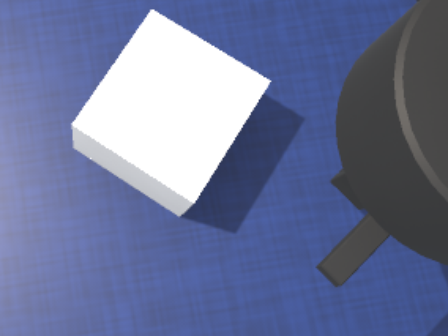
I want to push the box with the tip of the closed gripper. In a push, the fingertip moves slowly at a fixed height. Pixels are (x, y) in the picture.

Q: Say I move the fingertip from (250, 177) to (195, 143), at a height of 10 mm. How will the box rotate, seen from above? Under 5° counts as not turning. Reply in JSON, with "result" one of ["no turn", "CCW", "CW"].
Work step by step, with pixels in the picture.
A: In the picture, it goes mostly left.
The center of mass is at (166, 116). Projected to the push's height, it's at (163, 123).
The push's line passes through the center of mass.
Pushing left, through the center of mass, slides it with almost no turn.
Answer: {"result": "no turn"}
